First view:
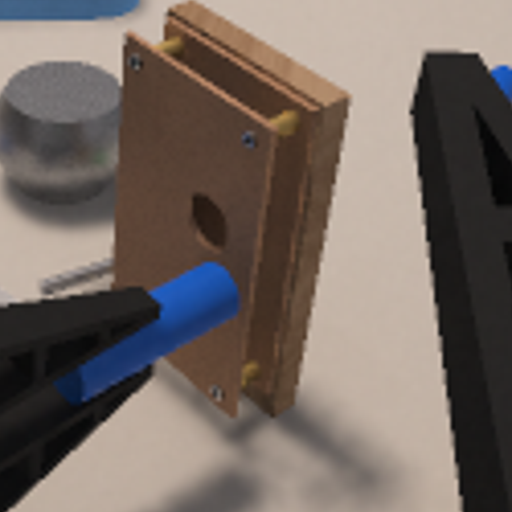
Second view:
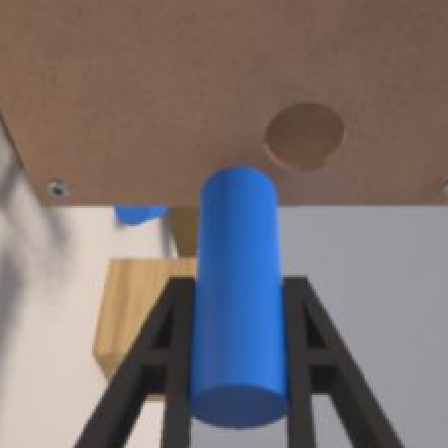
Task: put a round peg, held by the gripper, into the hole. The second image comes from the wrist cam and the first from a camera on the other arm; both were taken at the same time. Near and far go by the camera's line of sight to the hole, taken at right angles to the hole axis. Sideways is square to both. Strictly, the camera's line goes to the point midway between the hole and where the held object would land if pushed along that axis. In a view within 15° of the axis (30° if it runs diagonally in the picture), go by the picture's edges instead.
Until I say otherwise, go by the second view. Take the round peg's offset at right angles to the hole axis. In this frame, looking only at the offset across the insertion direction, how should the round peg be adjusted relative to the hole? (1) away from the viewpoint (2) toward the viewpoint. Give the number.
2

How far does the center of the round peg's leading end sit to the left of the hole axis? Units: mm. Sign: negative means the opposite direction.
13

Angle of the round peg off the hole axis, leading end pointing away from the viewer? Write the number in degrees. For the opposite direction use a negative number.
0

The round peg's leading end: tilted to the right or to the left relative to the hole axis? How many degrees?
left, 1 degree
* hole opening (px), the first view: (206, 222)
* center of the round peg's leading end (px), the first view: (219, 290)
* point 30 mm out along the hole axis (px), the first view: (107, 271)
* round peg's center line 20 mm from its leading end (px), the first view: (154, 324)
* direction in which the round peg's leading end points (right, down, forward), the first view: [0.75, -0.30, 0.59]
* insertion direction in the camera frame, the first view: [0.75, -0.31, 0.58]
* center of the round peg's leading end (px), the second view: (238, 196)
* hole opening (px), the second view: (304, 139)
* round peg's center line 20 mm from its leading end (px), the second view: (238, 274)
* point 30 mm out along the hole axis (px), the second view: (317, 260)
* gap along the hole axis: 4 mm
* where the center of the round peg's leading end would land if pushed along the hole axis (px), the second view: (238, 183)
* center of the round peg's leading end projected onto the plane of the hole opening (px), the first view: (230, 284)
